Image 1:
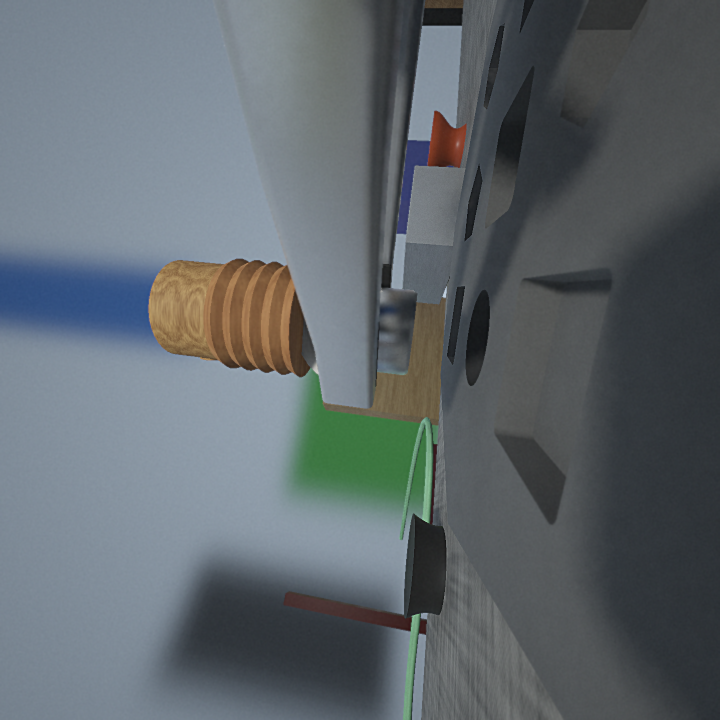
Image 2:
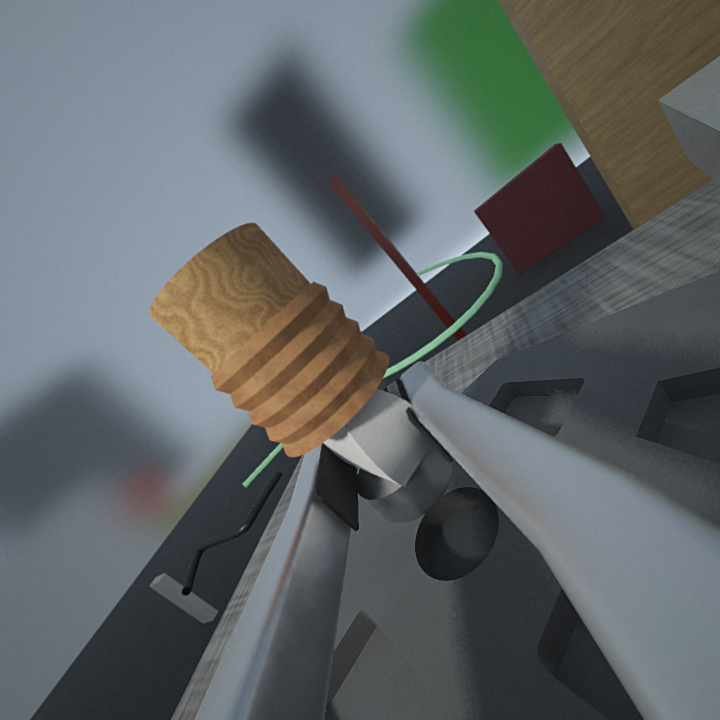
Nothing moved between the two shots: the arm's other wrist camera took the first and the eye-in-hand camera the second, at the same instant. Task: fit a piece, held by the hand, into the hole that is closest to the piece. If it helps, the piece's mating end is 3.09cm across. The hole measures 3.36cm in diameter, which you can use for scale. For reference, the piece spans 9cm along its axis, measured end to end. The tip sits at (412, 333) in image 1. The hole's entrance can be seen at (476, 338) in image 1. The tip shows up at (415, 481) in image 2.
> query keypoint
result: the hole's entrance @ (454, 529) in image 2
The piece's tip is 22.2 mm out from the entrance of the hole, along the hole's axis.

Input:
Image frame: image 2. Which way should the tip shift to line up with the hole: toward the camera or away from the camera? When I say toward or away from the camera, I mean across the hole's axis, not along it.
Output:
Toward

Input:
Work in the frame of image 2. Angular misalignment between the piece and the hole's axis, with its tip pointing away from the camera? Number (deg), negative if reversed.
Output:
0

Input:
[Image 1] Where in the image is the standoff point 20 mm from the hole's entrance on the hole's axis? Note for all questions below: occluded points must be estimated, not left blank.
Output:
(418, 332)

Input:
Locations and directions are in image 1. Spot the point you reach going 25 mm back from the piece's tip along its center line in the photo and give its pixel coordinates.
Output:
(344, 326)

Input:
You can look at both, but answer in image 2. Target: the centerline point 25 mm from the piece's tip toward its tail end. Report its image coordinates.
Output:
(366, 431)

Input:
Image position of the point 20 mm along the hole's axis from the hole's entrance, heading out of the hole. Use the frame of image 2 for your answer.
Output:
(417, 493)

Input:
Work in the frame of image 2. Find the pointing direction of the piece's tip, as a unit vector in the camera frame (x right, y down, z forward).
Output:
[0.66, 0.71, 0.24]

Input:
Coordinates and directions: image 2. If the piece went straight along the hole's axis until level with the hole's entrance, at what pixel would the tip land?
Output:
(455, 521)

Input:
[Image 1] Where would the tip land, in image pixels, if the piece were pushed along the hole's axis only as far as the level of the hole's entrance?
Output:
(474, 340)
